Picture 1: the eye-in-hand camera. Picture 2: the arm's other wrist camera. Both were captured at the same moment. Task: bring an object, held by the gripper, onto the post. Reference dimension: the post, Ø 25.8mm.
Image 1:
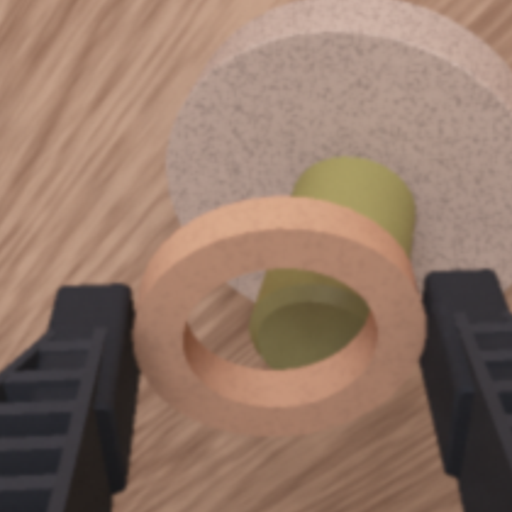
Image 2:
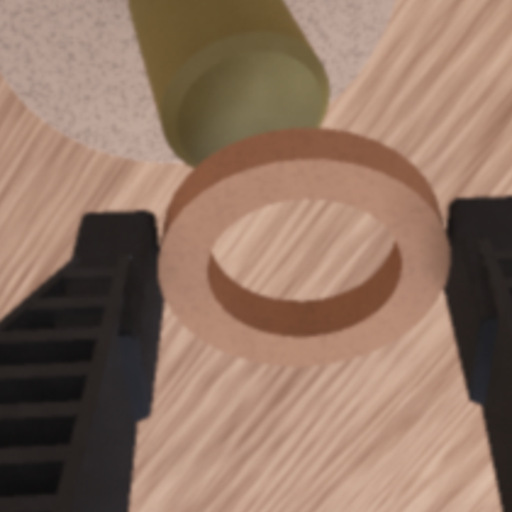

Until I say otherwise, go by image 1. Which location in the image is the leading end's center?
(278, 306)

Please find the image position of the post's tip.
(320, 349)

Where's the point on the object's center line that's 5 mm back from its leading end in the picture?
(280, 331)

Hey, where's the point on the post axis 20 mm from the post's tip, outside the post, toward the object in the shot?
(297, 449)

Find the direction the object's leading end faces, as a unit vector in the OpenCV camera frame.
[-0.05, -0.54, 0.84]

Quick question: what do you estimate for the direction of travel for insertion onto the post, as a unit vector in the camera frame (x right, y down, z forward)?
[0.20, -0.54, 0.82]

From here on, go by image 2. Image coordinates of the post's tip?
(251, 115)

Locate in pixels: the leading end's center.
(303, 236)

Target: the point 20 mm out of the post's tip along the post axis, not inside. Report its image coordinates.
(289, 203)

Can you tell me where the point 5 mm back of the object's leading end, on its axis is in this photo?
(304, 261)

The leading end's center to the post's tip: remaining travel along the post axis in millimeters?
8.7 mm

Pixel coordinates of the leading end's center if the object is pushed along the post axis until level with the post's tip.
(287, 199)

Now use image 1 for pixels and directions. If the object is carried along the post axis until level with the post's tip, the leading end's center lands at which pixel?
(290, 267)

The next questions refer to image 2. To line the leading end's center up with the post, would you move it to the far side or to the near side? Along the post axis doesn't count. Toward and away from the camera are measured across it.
Near side

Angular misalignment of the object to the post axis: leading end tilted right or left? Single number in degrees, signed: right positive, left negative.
14

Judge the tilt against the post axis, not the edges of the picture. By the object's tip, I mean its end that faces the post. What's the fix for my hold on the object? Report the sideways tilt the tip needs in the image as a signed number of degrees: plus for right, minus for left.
-14°

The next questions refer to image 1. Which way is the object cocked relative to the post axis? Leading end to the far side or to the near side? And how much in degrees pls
Far side, 4°

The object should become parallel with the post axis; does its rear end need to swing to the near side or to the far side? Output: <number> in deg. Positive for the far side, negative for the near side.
4
